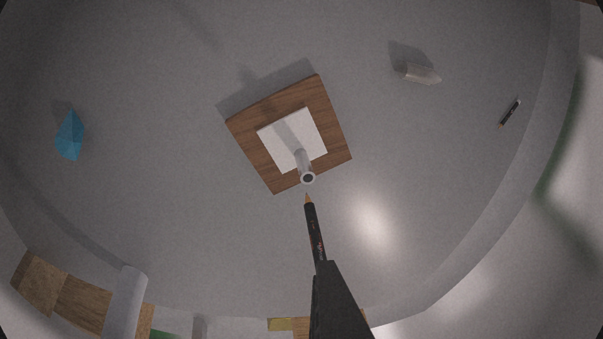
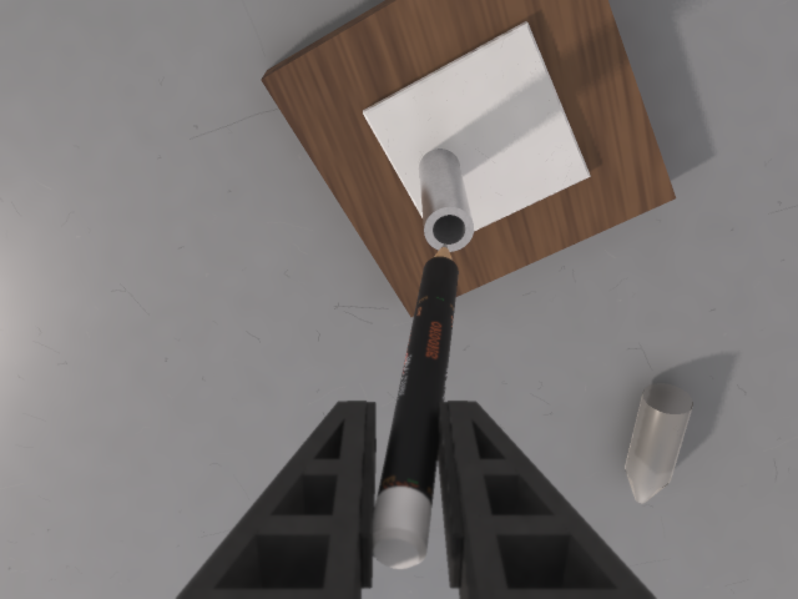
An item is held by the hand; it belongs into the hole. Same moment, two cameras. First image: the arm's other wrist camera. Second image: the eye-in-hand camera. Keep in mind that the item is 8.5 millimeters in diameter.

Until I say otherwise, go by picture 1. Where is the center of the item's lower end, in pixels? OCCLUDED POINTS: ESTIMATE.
(306, 192)
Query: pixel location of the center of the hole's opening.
(308, 178)
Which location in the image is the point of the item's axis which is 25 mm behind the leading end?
(311, 216)
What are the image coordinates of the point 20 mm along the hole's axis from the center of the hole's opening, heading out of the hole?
(312, 191)
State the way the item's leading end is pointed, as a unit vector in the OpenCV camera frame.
[-0.13, -0.63, 0.76]
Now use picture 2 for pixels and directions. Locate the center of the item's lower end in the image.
(445, 245)
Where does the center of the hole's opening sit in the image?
(449, 229)
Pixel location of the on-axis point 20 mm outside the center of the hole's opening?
(454, 264)
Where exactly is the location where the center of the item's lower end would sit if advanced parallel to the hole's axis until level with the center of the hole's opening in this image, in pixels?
(440, 215)
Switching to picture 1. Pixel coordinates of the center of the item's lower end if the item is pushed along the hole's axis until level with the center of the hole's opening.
(302, 180)
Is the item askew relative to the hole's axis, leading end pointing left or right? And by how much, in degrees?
3 deg right
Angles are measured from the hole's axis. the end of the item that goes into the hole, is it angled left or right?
right
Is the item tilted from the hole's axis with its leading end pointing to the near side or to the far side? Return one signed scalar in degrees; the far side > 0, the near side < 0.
-7
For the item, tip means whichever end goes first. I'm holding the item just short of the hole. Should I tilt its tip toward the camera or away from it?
Away from the camera.
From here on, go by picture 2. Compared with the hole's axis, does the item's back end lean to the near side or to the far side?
Near side
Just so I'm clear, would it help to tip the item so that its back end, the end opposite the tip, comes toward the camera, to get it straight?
No
